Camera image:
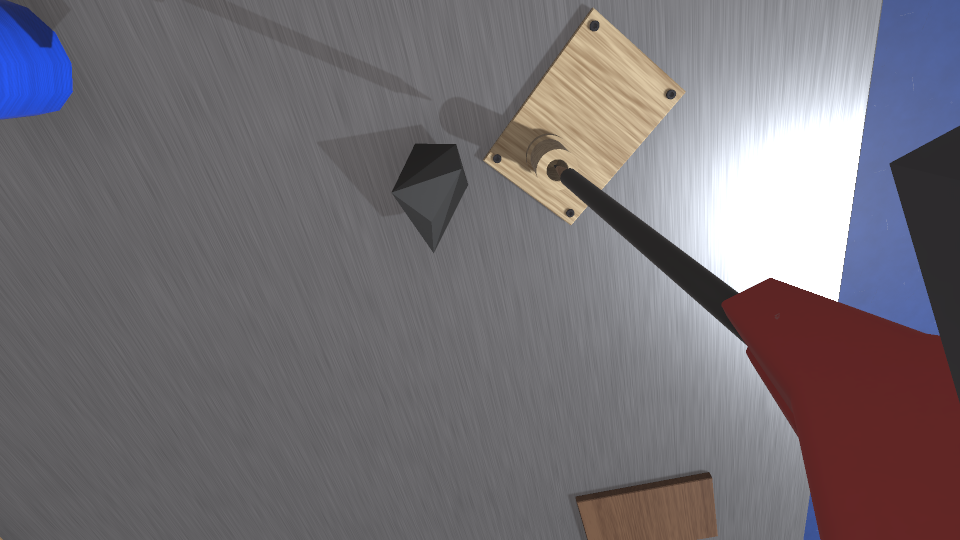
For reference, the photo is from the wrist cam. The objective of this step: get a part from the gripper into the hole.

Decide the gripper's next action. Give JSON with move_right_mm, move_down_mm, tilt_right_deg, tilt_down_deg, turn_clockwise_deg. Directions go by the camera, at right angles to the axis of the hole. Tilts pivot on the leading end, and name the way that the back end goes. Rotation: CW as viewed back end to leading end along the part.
{"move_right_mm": 2.7, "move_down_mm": 3.9, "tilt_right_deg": -11, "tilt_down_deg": -4, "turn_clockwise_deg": 0}
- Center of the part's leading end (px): (554, 165)
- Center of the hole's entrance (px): (557, 170)
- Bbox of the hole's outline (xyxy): [546, 159, 568, 181]
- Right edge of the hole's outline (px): (568, 170)
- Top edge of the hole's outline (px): (558, 159)
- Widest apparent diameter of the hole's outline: 22 px
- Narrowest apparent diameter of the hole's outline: 21 px
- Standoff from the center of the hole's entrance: 9 mm
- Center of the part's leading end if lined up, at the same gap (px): (560, 174)
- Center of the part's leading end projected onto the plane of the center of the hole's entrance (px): (552, 161)
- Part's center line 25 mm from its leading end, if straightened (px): (563, 179)
